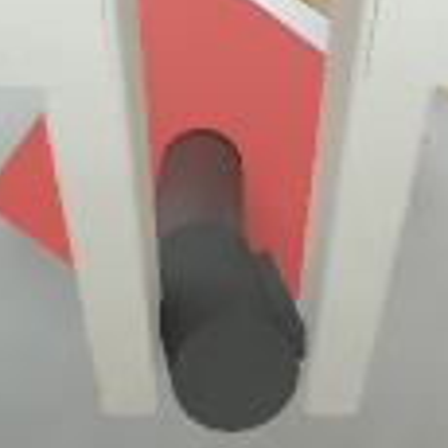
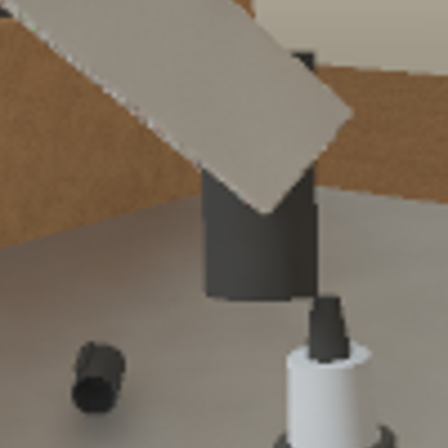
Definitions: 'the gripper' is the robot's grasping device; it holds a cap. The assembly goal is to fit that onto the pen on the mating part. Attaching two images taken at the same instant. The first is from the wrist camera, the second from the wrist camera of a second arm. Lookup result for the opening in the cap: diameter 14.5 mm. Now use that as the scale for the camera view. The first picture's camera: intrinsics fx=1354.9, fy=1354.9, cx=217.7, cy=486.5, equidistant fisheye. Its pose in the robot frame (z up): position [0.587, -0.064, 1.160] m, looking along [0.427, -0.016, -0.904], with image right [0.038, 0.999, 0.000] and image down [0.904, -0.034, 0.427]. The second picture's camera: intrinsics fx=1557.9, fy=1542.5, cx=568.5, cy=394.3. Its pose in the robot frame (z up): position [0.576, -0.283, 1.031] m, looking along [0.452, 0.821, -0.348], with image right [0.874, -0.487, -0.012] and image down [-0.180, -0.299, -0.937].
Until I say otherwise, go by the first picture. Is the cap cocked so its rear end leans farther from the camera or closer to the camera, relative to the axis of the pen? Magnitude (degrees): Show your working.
Leading end at (201, 271)
30 mm back along its center line: (229, 356)
If it were straight, that would be at (198, 336)
The difference has a component of 20.4 px farther from the camera
At about 7.3 px/mm, that's 20.4 / 7.3 = 2.8 mm
Its rear end leans asin(2.8 / 30) = 5° that way, so its leading end points closer to the camera
So: farther, 5°
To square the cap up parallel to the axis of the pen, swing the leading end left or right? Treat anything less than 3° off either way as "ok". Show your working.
Leading end at (201, 271)
30 mm back along its center line: (229, 356)
If it were straight, that would be at (198, 336)
The difference has a component of 32.2 px right
At about 7.75 px/mm, that's 32.2 / 7.75 = 4.2 mm
Its rear end leans asin(4.2 / 30) = 8° that way, so its leading end points left
So: right
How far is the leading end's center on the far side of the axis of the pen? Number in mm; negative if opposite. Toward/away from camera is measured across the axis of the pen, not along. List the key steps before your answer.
The first picture: leading end at (201, 271), pen at (192, 325)
The second picture: leading end at (261, 294), pen at (325, 298)
Let g be the gap along the axis, d the offset away from the first picture's camera, and s the offset to the right in the first picture
s ≈ 1.0 mm
In the first picture it looks -8.3 mm out along the axis: 0.32 g + 0.95 d - 0.01 s = -8.3
In the second picture it looks 1.0 mm out along the axis: 0.96 g + 0.07 d + 0.27 s = 1.0
Solving: g = 1.4 mm, d = -9.2 mm
So: -9.2
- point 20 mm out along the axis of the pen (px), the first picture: (189, 371)
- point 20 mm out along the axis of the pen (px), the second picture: (316, 166)
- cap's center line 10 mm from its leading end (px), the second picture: (260, 227)
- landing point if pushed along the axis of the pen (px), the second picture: (262, 304)
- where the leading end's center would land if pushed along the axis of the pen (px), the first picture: (201, 268)
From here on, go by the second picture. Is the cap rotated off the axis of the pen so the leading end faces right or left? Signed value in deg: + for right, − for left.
-3
